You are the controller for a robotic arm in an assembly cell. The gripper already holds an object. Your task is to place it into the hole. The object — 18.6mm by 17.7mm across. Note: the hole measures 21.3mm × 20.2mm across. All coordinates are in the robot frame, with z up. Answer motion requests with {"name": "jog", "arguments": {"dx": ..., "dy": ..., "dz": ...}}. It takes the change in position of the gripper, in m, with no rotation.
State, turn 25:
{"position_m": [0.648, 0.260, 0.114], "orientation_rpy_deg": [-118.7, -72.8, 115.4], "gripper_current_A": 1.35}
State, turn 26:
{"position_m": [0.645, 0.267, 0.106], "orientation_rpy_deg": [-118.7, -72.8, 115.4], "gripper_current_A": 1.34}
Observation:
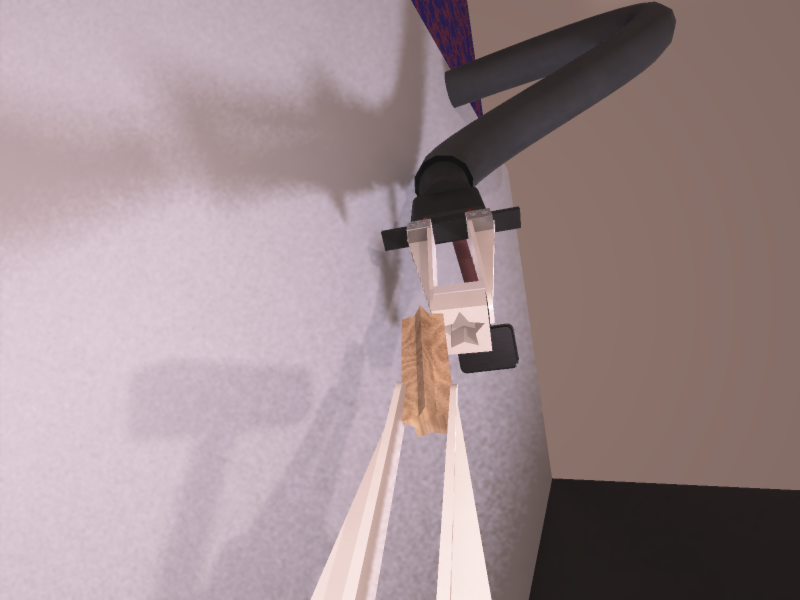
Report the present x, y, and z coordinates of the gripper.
[0.645, 0.267, 0.106]
